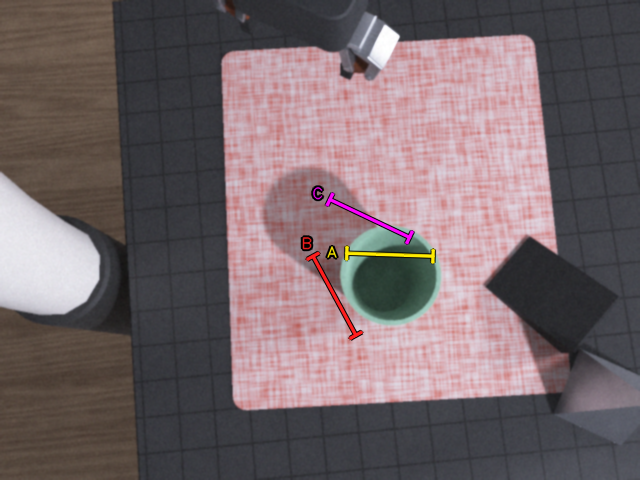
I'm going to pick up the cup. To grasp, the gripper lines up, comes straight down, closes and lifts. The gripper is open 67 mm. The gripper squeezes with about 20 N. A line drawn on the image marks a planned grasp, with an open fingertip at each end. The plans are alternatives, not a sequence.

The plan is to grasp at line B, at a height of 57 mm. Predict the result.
It slips out as the fingers close.

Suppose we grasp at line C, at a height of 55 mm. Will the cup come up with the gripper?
No
